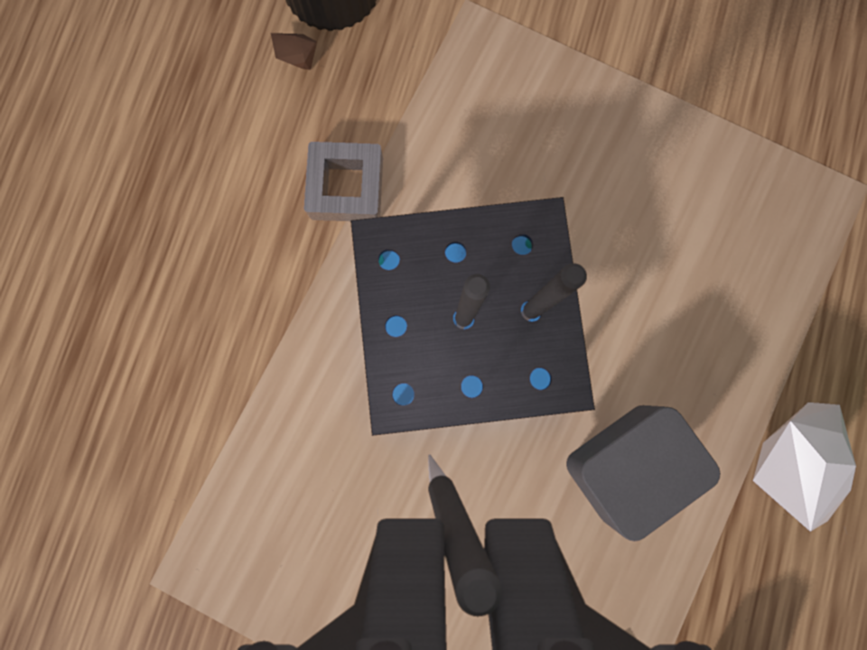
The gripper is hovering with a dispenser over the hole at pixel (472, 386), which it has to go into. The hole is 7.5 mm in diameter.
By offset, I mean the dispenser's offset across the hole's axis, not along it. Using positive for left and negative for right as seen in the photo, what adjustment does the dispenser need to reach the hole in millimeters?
-14.5 mm

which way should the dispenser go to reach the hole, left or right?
right

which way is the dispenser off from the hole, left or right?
left

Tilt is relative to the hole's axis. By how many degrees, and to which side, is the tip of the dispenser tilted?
4° to the left

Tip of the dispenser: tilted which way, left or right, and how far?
4° to the left

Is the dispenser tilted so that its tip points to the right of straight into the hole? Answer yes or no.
no

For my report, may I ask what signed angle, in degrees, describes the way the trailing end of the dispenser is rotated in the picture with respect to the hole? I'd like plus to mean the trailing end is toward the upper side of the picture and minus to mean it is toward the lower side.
-4°

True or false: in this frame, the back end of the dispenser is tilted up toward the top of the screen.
False

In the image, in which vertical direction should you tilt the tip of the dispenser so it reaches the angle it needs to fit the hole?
Down

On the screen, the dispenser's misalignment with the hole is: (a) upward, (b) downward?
(b) downward

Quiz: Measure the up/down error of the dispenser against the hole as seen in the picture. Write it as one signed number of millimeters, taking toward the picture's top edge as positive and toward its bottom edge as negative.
-21.8 mm
